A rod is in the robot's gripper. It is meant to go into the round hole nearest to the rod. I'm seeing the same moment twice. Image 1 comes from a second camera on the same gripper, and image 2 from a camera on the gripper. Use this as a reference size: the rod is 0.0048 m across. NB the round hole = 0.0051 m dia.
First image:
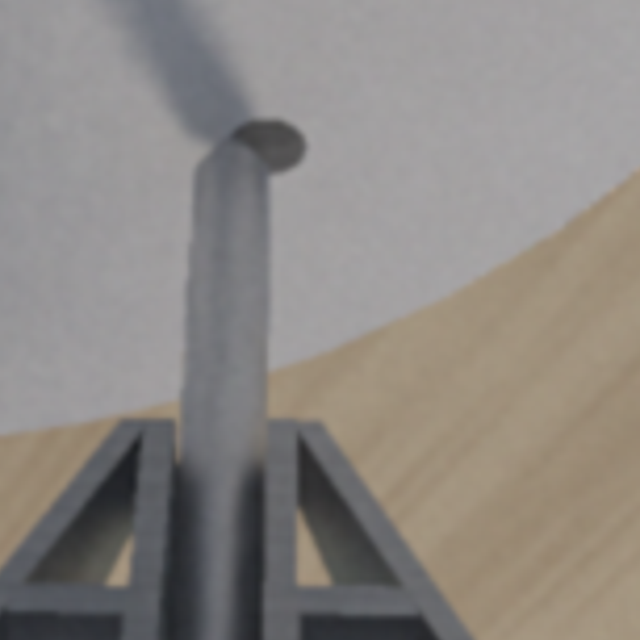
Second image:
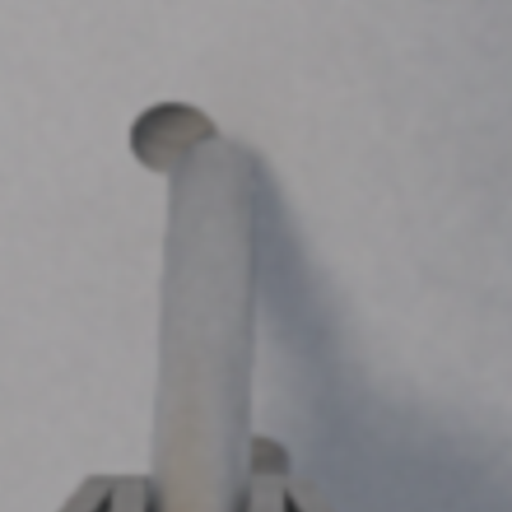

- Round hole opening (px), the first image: (266, 147)
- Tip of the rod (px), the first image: (232, 148)
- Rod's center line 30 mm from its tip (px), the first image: (219, 521)
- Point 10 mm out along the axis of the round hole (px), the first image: (265, 265)
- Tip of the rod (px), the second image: (212, 143)
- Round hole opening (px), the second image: (174, 139)
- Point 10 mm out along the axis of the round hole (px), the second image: (167, 248)
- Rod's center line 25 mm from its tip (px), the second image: (200, 477)
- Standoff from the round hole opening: 0.2 mm
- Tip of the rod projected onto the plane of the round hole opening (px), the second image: (212, 141)
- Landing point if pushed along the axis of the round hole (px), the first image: (233, 145)
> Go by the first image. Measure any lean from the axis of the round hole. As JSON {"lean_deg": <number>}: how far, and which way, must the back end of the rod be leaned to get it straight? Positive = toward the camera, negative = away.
{"lean_deg": -4.5}
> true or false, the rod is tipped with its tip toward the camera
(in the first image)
false
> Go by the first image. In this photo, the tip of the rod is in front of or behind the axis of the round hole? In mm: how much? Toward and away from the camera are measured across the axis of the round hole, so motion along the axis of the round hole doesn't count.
In front, 0.1 mm
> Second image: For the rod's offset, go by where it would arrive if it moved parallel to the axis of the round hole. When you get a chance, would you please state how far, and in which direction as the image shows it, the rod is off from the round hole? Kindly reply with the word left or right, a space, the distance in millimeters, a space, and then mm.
right 2.1 mm
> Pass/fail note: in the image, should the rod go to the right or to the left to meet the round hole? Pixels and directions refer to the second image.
To the left
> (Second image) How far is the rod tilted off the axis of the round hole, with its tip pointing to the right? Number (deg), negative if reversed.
-0.4
